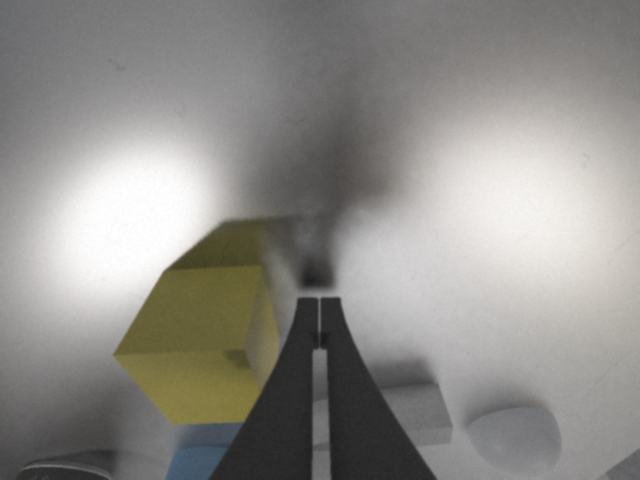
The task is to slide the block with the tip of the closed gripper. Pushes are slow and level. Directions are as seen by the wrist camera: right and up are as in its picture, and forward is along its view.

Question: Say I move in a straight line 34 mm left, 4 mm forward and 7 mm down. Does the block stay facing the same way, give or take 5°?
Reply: Yes

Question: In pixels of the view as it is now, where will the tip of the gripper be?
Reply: (239, 318)

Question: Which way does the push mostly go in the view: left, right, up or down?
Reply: left

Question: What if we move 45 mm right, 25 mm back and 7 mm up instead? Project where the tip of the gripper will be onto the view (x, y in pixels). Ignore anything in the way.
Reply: (455, 300)

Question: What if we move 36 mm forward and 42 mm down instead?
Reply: (319, 368)

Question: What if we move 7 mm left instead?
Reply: (302, 305)
